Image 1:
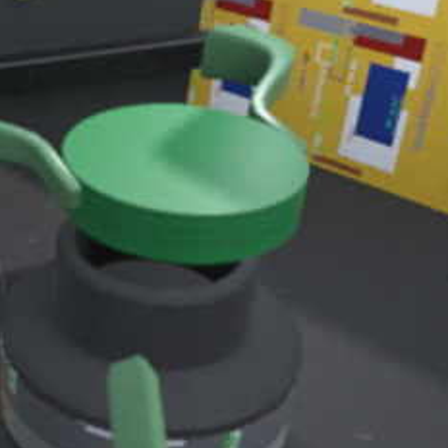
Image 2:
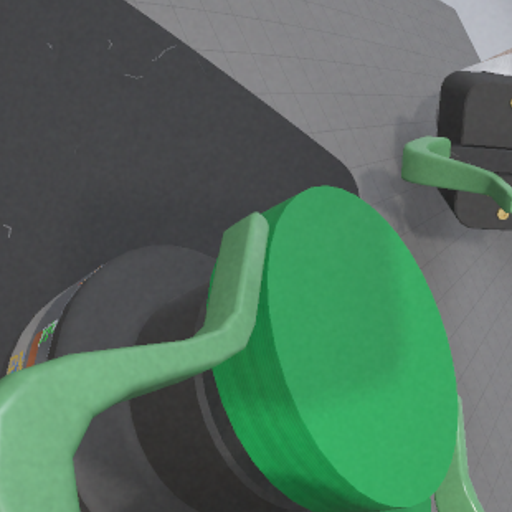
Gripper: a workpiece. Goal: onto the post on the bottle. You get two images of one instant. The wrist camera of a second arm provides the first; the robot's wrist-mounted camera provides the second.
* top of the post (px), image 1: [157, 241]
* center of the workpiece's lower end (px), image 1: [177, 199]
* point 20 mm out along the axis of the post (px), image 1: [166, 163]
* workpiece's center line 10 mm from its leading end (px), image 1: [182, 159]
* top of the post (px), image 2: [294, 382]
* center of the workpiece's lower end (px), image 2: [323, 359]
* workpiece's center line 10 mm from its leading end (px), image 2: [373, 343]
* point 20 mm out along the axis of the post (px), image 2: [387, 353]
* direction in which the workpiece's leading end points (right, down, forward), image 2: [-0.82, 0.30, 0.49]
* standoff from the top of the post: 10.0 mm
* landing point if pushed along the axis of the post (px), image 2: [278, 374]
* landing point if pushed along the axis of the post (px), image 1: [172, 237]
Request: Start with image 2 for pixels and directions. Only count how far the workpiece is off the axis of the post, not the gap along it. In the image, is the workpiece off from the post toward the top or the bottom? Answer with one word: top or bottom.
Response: top
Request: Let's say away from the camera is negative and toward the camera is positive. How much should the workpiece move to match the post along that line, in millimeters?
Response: -3.5 mm
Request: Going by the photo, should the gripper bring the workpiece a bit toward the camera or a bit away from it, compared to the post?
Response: A bit away from the camera, 3.5 mm.
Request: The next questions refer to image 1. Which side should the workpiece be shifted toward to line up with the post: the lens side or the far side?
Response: the lens side
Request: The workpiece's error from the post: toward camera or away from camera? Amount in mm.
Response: Away from camera, 2.5 mm.
